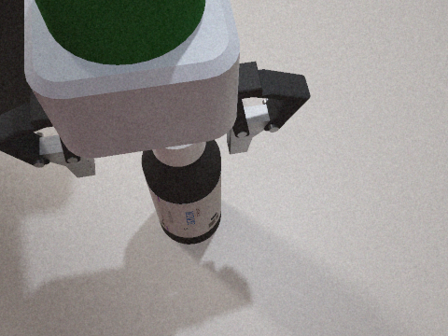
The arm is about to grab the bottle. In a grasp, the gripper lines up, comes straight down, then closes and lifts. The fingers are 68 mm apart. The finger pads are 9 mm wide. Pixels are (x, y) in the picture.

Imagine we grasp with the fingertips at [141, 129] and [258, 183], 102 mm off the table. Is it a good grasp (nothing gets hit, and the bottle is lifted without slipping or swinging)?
Yes.
